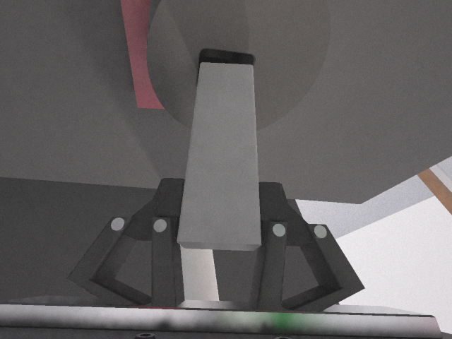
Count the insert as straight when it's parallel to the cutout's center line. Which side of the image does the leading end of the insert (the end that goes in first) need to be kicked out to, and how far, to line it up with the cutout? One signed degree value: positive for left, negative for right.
14.1°
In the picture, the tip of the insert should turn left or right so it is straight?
left
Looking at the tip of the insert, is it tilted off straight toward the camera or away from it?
Toward
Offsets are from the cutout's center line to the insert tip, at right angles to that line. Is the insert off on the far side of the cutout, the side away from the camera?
No
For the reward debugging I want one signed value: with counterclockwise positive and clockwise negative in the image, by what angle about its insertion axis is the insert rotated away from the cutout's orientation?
10.5°
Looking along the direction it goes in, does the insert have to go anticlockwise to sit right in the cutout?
No
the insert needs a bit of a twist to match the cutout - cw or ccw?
cw
